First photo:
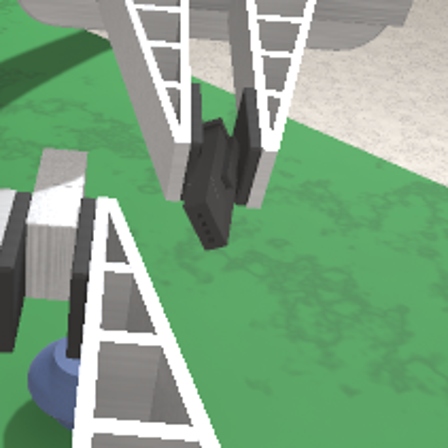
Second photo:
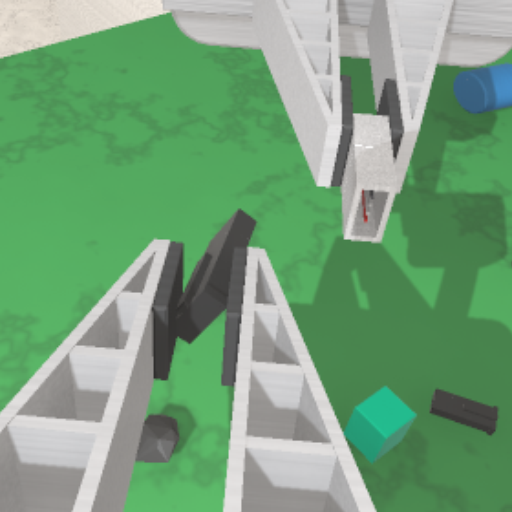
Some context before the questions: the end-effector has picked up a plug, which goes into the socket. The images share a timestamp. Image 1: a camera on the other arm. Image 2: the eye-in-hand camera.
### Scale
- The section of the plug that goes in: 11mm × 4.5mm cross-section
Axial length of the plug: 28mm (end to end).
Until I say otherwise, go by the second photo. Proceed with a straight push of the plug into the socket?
No. Swing the plug's tail end 8° right and 8° away from the camera, pivoting on its tip. Twist it 31° counterclockwise, as seen from its tail end. Move the plug 27.1 mm right and 3.8 mm towards the camera. Then slide it straight in.
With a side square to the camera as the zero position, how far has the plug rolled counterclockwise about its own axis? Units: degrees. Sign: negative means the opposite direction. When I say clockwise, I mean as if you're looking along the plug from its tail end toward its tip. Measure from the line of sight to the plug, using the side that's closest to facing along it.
-16
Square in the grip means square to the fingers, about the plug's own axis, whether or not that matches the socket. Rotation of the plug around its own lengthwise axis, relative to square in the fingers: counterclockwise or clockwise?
Clockwise
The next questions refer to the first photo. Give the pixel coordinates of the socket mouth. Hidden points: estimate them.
(63, 185)
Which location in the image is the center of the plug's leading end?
(205, 227)
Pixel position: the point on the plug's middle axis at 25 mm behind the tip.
(219, 152)
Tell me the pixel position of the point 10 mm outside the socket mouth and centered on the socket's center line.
(68, 158)
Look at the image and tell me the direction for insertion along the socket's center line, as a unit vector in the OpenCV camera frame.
[-0.06, 0.59, -0.80]
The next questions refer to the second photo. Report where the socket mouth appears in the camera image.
(369, 214)
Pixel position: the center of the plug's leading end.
(233, 230)
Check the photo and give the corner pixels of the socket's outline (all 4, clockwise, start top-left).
(362, 189), (389, 191), (376, 237), (350, 235)
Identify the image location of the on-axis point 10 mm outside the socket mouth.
(372, 249)
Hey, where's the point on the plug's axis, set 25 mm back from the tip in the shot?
(200, 308)
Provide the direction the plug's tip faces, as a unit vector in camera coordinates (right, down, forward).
[0.23, -0.66, 0.71]
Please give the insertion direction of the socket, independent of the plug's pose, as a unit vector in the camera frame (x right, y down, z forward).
[0.08, -0.77, 0.63]
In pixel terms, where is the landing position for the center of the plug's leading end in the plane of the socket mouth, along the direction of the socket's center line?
(233, 228)
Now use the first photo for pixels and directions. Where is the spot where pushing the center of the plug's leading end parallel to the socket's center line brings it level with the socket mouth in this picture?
(205, 230)
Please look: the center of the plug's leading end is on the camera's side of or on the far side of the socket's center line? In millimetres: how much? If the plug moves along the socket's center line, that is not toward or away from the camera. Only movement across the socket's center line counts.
Far side, 9.0 mm
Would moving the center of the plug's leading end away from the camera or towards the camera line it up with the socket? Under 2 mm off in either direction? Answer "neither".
Towards
